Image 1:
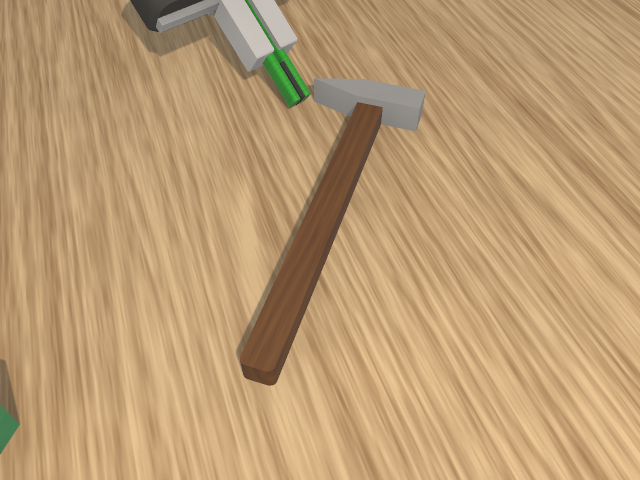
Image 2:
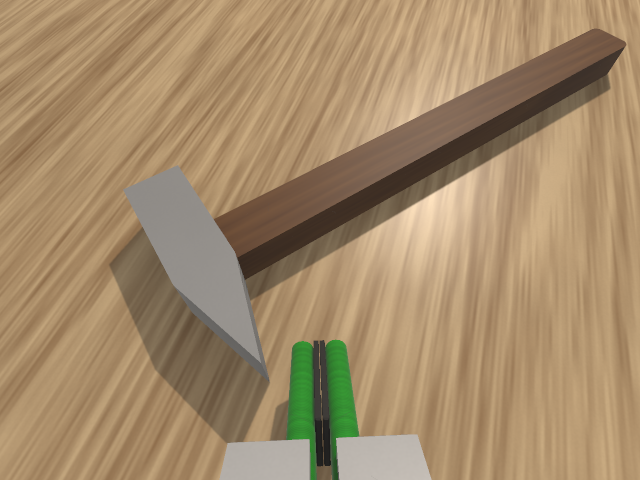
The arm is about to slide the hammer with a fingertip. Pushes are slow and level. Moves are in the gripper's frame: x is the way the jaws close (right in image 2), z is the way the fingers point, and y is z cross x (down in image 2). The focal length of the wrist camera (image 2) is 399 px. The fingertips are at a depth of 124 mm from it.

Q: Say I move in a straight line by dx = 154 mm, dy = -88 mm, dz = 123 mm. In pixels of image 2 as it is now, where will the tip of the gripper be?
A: (603, 59)

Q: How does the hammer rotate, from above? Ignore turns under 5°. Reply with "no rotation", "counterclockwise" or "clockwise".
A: no rotation
